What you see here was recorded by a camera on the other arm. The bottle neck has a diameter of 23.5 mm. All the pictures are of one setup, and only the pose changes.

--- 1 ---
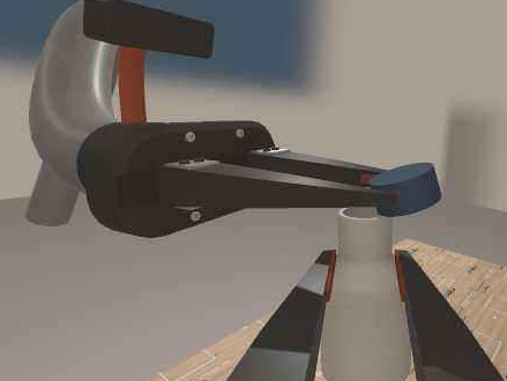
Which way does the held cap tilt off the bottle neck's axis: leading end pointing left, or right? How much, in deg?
Right, 16°
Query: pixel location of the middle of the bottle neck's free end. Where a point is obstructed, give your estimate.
(364, 211)

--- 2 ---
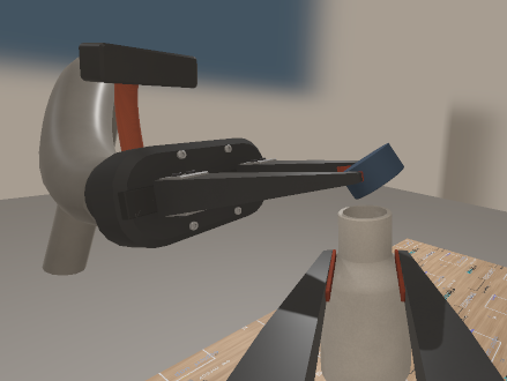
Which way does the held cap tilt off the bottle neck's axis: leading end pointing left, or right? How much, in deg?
Right, 33°
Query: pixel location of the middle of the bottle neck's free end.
(364, 211)

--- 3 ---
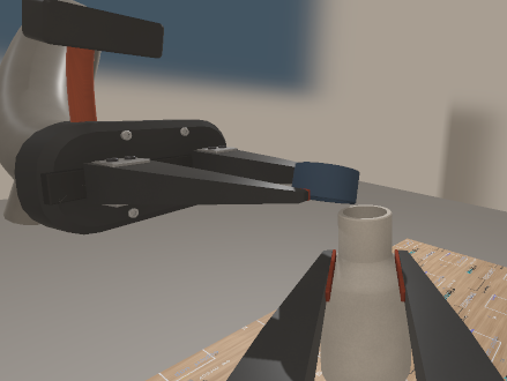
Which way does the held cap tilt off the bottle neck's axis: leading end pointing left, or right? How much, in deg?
Left, 8°
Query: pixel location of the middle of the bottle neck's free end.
(364, 211)

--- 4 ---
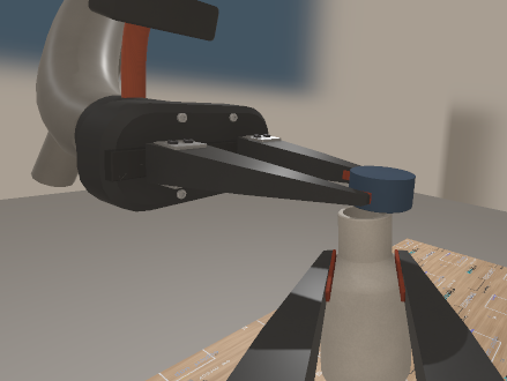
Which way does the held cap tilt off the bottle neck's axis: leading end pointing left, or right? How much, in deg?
Left, 5°
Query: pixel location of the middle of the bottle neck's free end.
(364, 211)

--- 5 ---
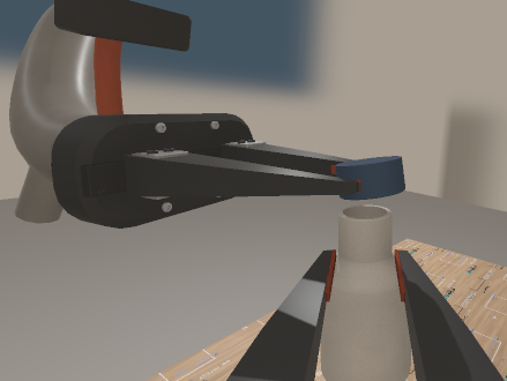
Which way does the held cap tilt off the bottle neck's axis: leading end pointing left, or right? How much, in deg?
Right, 7°
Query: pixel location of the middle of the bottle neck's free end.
(364, 211)

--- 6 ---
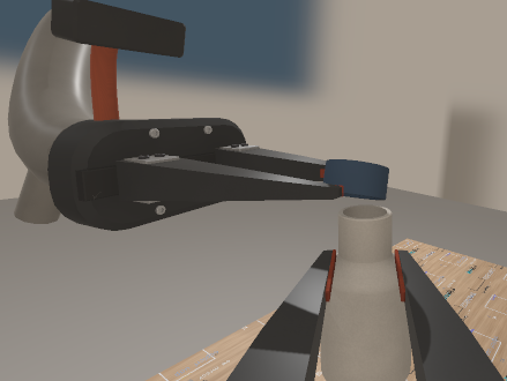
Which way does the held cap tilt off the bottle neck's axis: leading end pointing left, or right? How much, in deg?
Left, 8°
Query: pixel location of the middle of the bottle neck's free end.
(364, 211)

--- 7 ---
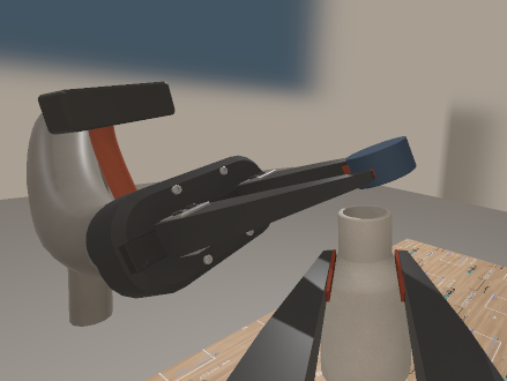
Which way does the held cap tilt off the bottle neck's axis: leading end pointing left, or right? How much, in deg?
Right, 20°
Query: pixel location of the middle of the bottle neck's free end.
(364, 211)

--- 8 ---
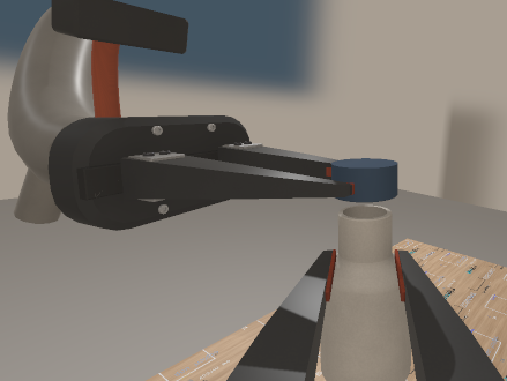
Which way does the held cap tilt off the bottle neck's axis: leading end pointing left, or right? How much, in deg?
0°
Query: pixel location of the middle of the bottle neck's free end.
(364, 211)
